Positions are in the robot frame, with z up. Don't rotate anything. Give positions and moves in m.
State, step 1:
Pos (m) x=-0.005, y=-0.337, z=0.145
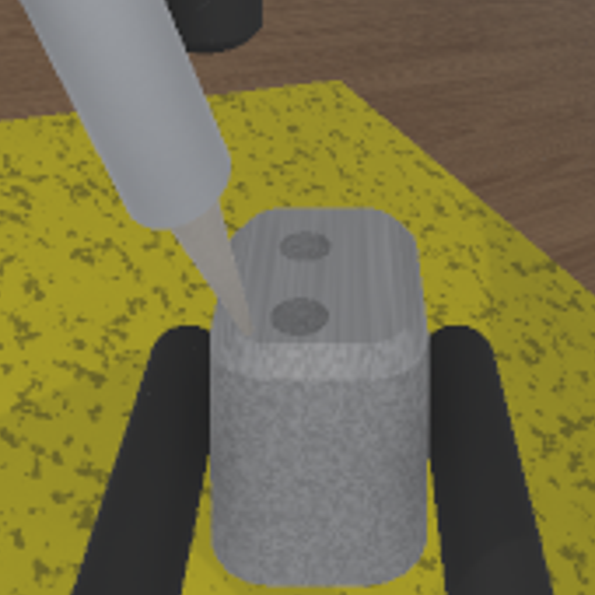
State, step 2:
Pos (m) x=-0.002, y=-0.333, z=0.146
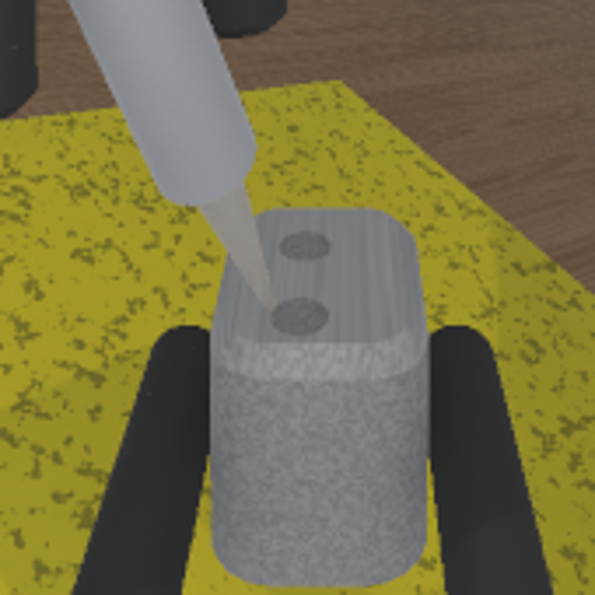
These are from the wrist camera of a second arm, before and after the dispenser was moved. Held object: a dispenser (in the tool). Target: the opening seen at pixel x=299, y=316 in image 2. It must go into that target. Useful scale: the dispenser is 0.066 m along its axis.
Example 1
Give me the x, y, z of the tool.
x=-0.002, y=-0.333, z=0.146

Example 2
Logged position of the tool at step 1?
x=-0.005, y=-0.337, z=0.145

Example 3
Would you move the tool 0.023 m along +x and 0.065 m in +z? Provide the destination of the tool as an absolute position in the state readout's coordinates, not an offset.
x=0.021, y=-0.333, z=0.211
